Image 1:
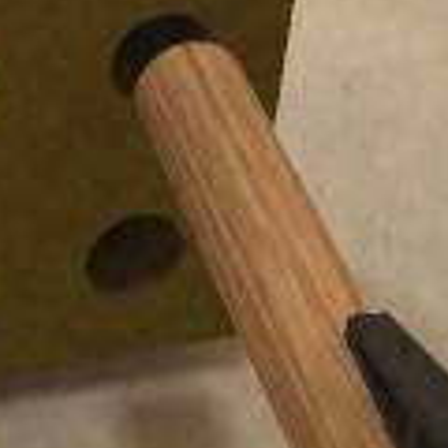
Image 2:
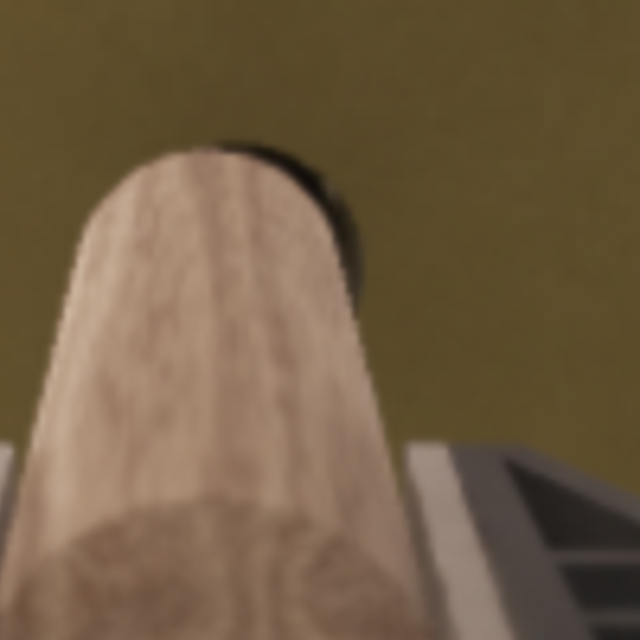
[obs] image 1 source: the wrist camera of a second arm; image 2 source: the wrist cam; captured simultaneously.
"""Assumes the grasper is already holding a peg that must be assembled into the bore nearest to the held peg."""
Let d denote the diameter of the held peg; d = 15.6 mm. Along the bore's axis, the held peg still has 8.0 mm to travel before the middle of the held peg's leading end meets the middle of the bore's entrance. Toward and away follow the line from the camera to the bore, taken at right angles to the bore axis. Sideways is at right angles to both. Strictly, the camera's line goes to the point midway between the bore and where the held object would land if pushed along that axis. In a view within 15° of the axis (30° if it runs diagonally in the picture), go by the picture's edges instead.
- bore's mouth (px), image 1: (161, 60)
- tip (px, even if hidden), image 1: (184, 80)
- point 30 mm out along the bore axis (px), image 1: (246, 187)
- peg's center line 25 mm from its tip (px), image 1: (239, 190)
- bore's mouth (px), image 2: (238, 270)
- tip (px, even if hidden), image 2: (207, 276)
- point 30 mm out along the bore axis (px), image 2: (246, 300)
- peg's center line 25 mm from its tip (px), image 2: (208, 354)
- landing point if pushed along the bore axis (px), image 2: (207, 269)
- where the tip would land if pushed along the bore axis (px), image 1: (163, 48)
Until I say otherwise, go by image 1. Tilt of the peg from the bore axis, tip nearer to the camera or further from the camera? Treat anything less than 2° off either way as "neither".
further
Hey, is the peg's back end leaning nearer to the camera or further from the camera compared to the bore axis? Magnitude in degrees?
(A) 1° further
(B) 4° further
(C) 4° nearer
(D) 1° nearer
C
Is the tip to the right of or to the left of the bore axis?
right
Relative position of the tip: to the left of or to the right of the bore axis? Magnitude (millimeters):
1.1 mm right
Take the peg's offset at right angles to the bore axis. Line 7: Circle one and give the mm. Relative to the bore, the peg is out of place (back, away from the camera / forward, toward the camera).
Forward, toward the camera, 1.6 mm
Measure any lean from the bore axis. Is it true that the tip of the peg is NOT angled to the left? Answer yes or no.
yes
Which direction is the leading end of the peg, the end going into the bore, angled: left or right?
right
